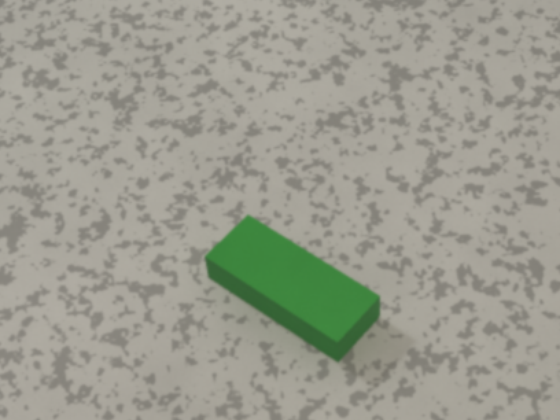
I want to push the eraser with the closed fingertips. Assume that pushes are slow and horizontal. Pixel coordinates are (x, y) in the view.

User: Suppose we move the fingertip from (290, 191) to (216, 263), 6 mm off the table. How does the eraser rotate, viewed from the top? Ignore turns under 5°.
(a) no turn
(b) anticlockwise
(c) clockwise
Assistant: b
